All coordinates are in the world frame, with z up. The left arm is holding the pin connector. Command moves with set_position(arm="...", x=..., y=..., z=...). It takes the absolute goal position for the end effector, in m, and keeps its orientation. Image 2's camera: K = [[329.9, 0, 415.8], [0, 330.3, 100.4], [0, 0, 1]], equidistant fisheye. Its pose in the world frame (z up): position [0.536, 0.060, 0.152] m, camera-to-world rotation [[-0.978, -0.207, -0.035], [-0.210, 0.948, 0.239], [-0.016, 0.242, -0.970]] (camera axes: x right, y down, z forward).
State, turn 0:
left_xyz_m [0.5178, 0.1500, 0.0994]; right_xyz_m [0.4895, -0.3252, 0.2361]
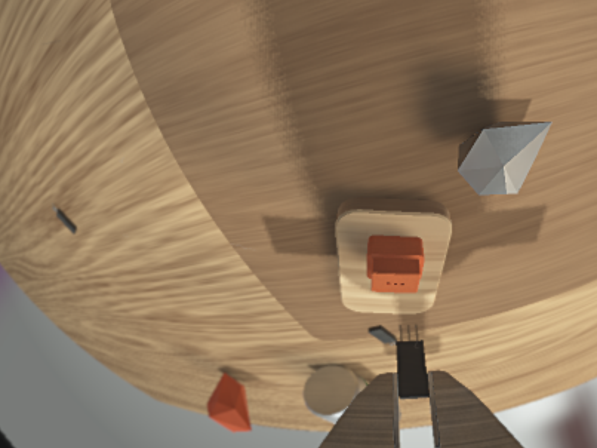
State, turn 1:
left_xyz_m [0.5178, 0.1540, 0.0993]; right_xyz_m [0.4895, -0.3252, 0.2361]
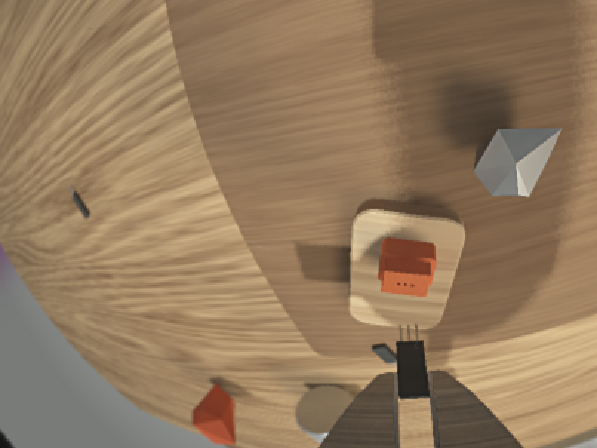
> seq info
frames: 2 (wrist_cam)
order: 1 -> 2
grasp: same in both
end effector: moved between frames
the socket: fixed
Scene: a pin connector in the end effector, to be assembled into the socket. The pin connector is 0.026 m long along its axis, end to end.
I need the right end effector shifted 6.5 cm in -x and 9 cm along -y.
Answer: set_position(arm="right", x=0.4245, y=-0.4152, z=0.2361)
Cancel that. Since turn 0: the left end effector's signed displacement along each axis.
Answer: [0.0000, 0.0040, -0.0001]
